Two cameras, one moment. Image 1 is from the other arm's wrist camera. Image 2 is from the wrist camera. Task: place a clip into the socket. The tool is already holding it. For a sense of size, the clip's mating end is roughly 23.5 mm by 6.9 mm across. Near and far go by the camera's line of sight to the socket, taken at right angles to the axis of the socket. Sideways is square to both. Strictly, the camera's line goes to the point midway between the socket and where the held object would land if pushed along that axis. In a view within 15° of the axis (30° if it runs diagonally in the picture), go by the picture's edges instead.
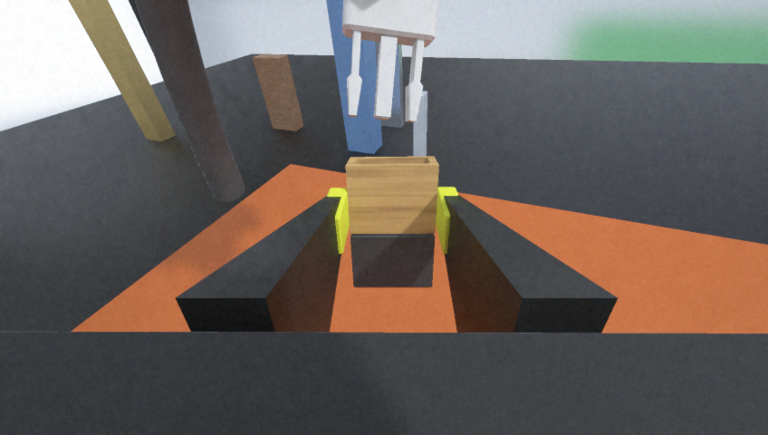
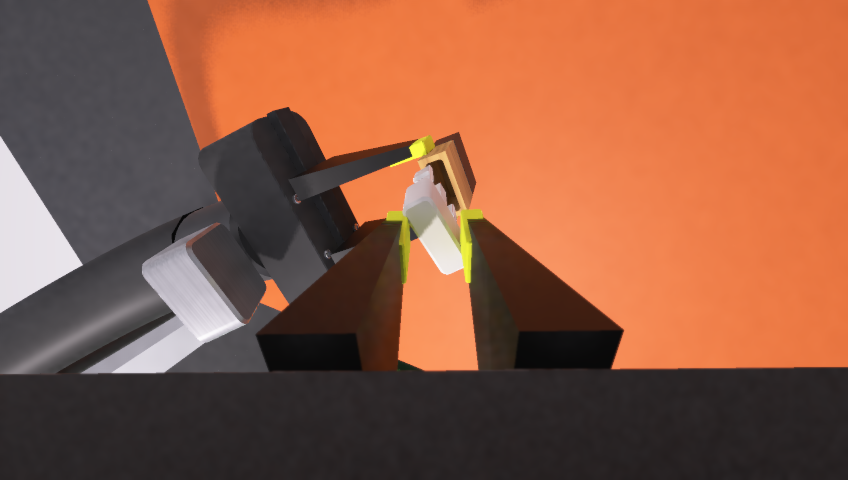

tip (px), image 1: (381, 118)
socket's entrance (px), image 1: (392, 160)
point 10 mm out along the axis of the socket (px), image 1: (391, 130)
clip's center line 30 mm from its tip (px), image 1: (390, 13)
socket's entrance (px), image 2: (443, 187)
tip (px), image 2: (435, 191)
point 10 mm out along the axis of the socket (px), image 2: (439, 195)
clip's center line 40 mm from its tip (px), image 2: (436, 237)
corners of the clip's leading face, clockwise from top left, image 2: (414, 173), (430, 164), (455, 207), (440, 215)
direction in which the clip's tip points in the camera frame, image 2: [0.02, -0.49, 0.87]
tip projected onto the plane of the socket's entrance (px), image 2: (441, 181)
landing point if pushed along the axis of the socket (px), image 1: (382, 160)

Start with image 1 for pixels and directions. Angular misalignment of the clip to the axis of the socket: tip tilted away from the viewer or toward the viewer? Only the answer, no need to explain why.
toward

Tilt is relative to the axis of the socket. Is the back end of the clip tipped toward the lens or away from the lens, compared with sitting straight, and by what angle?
Away from the lens, 9.8°

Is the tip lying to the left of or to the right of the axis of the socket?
left

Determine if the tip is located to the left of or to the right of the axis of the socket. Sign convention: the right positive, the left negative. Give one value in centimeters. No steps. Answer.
-0.32

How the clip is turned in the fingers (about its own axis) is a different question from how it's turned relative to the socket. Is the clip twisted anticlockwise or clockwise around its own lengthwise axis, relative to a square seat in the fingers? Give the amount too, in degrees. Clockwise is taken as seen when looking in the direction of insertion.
anticlockwise, 28.3°

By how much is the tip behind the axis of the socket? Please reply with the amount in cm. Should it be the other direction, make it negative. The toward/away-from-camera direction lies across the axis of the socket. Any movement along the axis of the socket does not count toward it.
0.03

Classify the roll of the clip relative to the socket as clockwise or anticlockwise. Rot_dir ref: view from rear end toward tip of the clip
anticlockwise

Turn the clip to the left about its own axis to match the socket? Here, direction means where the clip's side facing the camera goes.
yes
